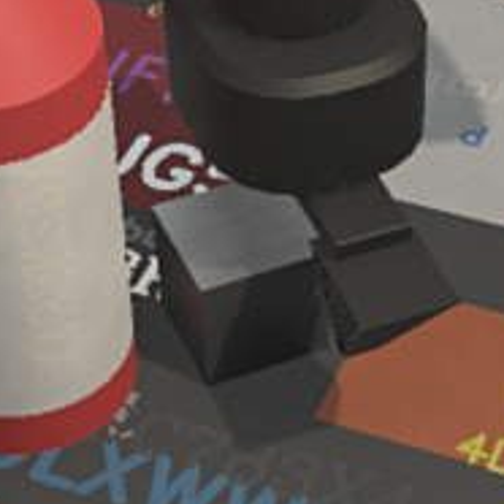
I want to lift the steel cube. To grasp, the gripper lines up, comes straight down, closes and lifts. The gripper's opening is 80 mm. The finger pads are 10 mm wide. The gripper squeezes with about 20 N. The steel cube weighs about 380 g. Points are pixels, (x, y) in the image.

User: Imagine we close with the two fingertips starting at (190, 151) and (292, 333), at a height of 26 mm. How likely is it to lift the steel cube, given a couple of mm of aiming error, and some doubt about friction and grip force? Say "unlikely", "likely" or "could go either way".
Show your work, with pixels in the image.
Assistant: Way in: clear.
The fingers overlap it by 11 mm from their tips.
Width at the pads: 36 mm
Once gripped, the pads press on it head-on.
Weight: about 380 g
Center of mass: (241, 277), 2 mm horizontally from the middle of where it's gripped
The pads can hold that.
Answer: likely
